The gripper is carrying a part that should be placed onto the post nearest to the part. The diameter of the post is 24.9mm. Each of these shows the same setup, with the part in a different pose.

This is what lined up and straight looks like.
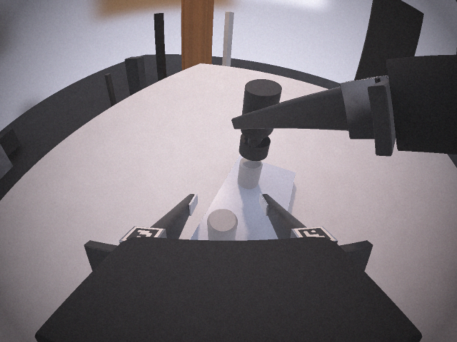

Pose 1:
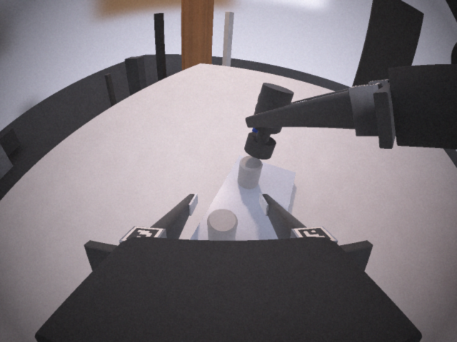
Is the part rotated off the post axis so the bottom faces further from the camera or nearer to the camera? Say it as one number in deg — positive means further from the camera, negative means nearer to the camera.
-11
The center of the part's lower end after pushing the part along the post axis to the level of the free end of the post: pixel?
(256, 160)

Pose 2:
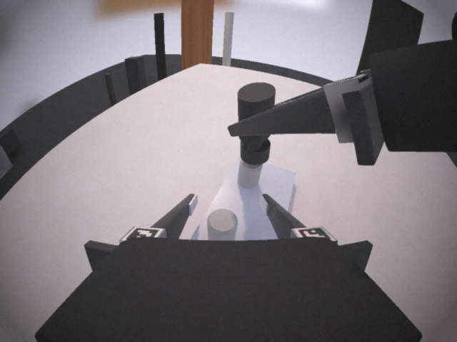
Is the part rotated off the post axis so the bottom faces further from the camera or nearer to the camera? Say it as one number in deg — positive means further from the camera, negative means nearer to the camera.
2
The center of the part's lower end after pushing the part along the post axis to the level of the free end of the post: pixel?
(253, 163)

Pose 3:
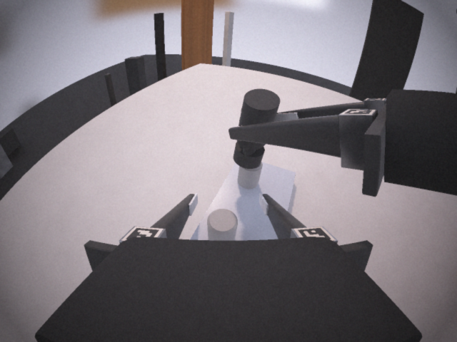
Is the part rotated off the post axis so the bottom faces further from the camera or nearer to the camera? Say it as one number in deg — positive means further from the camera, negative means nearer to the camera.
1
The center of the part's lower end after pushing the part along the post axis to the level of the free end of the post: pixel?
(246, 161)

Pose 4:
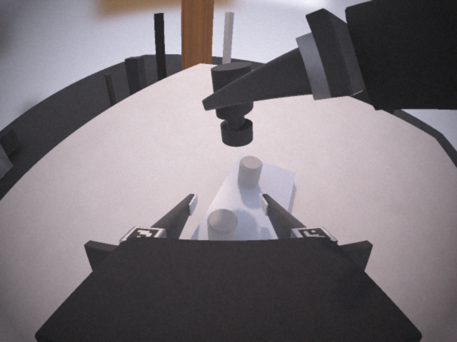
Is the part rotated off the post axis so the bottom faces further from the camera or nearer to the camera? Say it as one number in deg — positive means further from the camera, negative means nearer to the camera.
-3
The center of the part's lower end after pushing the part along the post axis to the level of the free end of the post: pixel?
(235, 161)

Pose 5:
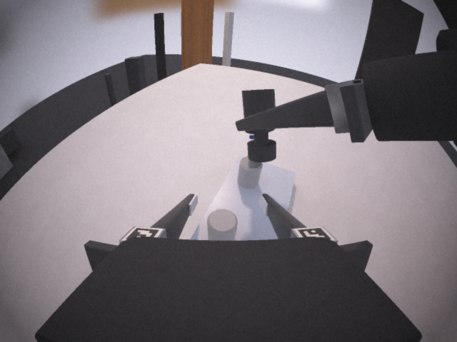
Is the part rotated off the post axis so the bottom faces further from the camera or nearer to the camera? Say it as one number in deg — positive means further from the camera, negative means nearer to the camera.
-17
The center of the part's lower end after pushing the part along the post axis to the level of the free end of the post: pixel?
(261, 162)

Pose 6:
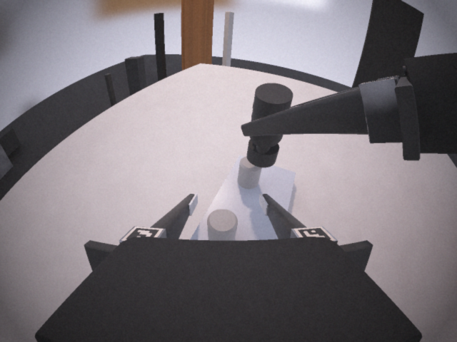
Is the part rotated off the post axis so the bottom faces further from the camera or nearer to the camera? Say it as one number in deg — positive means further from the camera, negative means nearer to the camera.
2
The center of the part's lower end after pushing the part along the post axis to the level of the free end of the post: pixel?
(259, 167)

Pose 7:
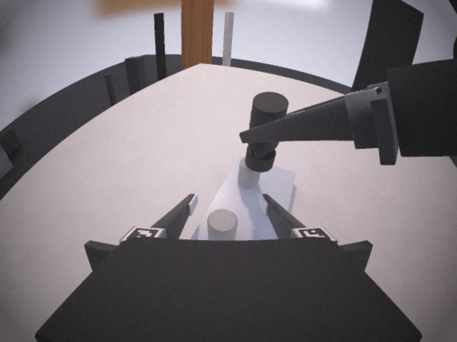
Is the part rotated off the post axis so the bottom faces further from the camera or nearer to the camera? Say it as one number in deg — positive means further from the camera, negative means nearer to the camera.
0
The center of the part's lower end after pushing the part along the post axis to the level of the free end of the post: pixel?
(258, 164)
